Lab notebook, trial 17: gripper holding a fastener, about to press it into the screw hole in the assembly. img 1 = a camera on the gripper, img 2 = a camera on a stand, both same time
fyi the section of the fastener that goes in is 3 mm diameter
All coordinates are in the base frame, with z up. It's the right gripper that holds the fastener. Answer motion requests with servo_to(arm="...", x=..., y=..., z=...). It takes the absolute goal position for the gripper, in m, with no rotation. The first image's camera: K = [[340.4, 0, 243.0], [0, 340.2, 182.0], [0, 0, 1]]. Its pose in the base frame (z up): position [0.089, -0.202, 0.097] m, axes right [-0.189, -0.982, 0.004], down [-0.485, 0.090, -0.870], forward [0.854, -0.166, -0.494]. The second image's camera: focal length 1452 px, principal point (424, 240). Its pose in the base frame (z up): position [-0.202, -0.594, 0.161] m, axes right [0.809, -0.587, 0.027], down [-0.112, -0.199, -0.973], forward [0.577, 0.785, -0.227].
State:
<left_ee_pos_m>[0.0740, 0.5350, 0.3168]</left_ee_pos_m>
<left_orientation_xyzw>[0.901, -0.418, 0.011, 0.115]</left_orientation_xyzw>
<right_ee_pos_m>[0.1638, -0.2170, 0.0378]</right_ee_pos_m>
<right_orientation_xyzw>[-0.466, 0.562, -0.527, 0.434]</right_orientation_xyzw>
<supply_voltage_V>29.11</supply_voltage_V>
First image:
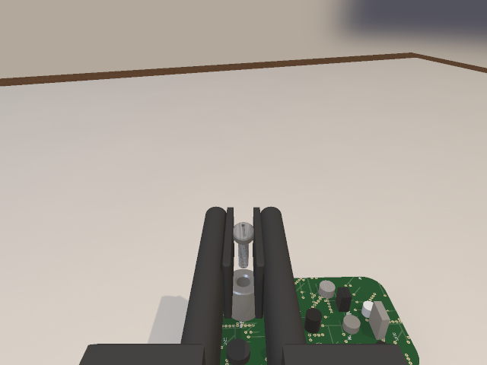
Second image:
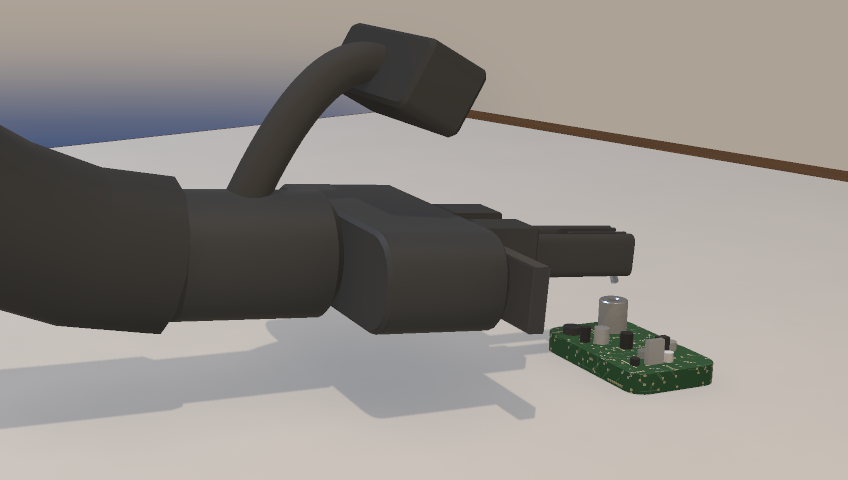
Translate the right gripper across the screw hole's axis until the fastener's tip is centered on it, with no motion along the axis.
servo_to(arm="right", x=0.1638, y=-0.2170, z=0.0378)
